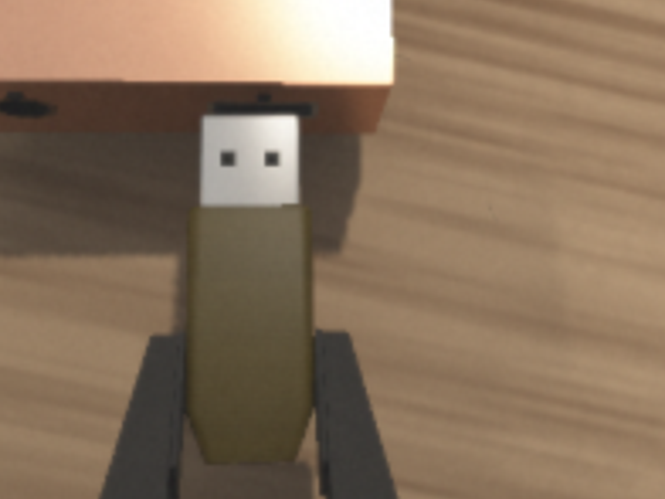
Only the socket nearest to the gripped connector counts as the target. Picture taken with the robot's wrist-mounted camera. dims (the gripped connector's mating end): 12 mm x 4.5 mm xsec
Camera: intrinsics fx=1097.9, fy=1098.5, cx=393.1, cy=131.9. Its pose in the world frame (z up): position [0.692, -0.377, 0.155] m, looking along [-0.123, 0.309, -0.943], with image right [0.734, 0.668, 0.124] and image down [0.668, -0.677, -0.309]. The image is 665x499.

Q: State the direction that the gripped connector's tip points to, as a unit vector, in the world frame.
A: [-0.70, 0.71, 0.00]

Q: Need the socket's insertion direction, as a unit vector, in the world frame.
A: [-0.70, 0.71, 0.00]
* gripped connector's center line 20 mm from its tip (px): [250, 277]

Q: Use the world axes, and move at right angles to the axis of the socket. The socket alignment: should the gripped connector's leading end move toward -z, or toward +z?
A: -z
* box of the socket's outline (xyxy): [213, 103, 313, 116]
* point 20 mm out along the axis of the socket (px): [263, 261]

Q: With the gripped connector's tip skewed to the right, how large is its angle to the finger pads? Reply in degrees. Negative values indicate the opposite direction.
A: 0
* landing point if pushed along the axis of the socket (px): [250, 100]
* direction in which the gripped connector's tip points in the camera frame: [-0.04, -0.95, 0.31]

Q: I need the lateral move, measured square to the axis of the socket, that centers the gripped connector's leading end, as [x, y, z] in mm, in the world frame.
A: [1.2, 1.2, -3.7]
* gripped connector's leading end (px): [250, 120]

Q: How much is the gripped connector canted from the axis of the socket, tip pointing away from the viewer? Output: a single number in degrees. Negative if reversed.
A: 0
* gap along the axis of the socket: 2.7 mm

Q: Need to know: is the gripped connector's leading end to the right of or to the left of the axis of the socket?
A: left

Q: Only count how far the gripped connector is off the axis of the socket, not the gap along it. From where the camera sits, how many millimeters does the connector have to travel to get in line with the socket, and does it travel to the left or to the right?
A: 1.7 mm, to the right

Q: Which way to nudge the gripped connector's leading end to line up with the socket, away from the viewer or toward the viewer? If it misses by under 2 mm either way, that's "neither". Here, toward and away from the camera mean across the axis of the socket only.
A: away

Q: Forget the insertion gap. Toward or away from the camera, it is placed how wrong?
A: Too much toward the camera
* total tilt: 0°
